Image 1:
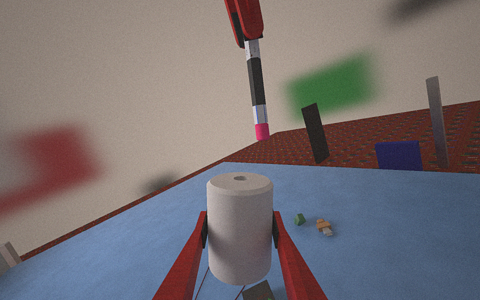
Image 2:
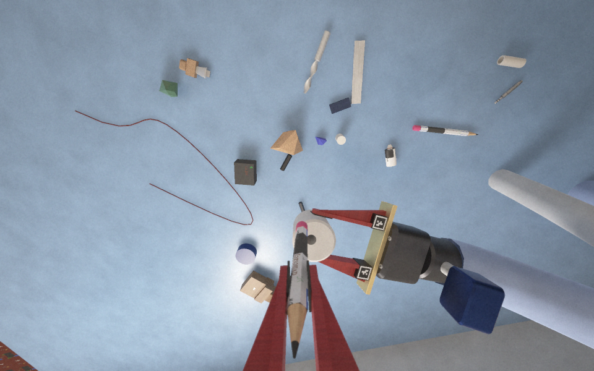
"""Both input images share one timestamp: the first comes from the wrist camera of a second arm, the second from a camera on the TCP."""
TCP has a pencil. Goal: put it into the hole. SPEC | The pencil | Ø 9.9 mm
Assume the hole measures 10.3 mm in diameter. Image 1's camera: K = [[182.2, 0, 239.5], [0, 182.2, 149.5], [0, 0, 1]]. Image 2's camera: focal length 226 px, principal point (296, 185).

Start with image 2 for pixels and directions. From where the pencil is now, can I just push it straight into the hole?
Not yet. Swing the pencil's tail end 4 deg right and 7 deg closer to the camera, pivoting on its leading end. Shift the pencil 6.3 mm right and 21.2 mm farther from the camera. Then push it straight in.

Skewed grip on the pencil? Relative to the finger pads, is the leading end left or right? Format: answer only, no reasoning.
Right

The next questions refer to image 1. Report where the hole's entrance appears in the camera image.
(241, 178)

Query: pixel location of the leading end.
(263, 139)

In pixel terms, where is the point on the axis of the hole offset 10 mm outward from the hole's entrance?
(241, 163)

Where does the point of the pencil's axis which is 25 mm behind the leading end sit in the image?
(259, 105)

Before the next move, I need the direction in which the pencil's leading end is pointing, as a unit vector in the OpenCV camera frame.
[0.14, 0.98, 0.13]

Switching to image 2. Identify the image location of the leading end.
(301, 226)

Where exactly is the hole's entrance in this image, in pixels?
(311, 239)

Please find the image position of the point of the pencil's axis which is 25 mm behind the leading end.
(301, 238)

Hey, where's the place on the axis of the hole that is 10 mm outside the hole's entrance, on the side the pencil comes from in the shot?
(311, 243)

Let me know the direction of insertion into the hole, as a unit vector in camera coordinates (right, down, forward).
[0.00, -0.07, 1.00]

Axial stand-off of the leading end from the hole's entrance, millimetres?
24.8 mm

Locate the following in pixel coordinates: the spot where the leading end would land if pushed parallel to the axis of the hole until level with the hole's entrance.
(301, 219)

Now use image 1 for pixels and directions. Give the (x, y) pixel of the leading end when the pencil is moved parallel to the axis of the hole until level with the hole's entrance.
(262, 172)
